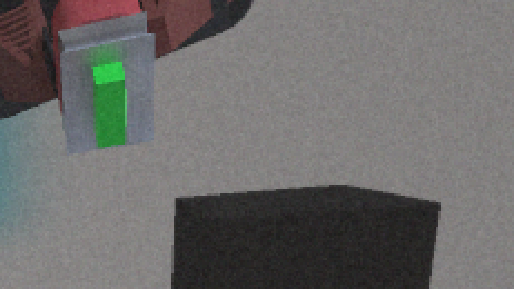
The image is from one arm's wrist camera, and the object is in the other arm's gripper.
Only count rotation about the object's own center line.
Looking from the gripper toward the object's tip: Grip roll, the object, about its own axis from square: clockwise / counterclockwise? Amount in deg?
counterclockwise, 12 degrees
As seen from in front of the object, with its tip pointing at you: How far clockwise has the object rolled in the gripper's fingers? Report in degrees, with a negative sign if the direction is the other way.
+12
